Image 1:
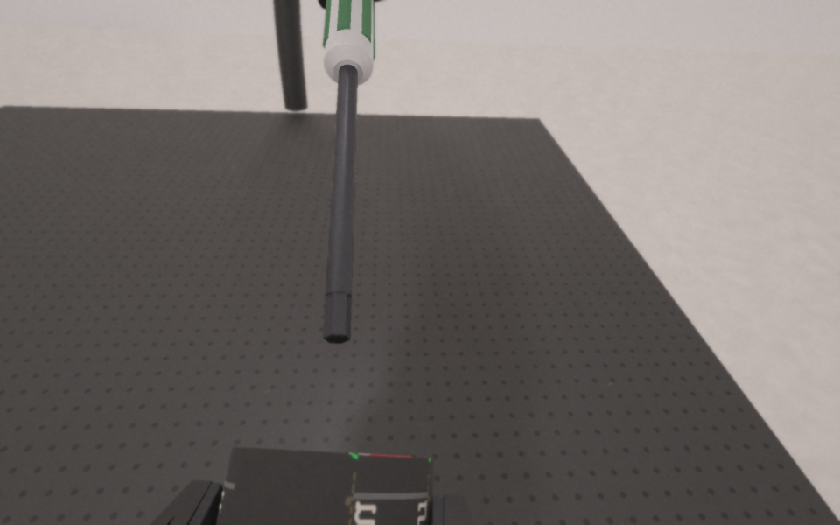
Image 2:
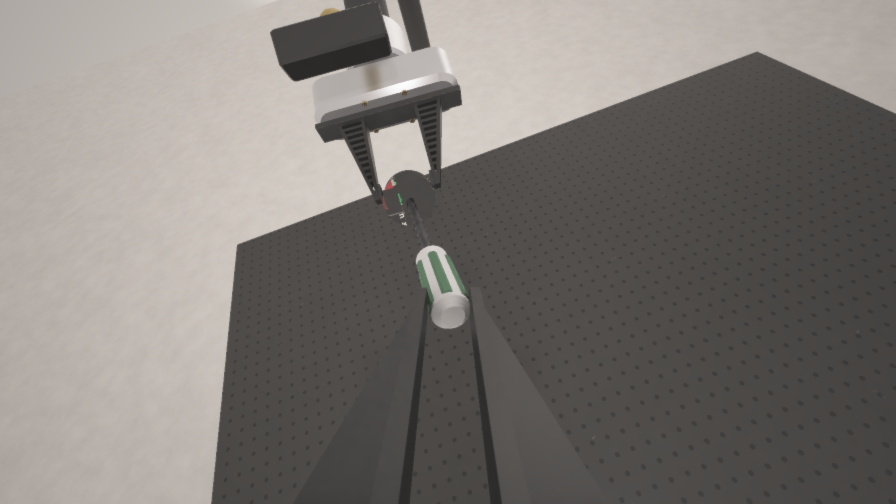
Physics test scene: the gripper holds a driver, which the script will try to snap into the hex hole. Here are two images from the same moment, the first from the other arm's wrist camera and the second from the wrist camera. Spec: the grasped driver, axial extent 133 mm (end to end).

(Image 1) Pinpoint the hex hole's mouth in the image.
[333, 452]
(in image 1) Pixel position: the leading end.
[336, 340]
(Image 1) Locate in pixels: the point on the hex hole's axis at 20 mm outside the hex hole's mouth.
[344, 354]
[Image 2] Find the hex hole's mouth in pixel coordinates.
[410, 201]
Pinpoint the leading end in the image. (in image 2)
[410, 201]
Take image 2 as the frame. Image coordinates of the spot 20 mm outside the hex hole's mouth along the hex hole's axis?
[410, 208]
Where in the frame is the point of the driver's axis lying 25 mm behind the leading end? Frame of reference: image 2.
[414, 214]
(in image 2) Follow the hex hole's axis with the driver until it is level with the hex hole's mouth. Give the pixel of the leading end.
[410, 194]
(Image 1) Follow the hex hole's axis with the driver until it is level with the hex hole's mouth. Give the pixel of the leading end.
[322, 451]
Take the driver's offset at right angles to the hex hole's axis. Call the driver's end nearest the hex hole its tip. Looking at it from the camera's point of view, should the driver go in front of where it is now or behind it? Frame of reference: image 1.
behind
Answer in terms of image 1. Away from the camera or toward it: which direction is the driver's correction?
Away from the camera.
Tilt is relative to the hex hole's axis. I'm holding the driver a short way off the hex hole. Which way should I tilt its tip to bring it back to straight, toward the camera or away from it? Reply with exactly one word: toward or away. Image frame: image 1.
away
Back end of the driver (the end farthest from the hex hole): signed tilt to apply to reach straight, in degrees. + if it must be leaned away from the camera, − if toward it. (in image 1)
-6.4°
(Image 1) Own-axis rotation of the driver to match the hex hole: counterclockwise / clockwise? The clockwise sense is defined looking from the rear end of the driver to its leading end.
Counterclockwise
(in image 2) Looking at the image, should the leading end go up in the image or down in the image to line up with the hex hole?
Down
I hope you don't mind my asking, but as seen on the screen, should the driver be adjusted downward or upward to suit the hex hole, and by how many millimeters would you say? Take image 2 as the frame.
Downward, 5 mm
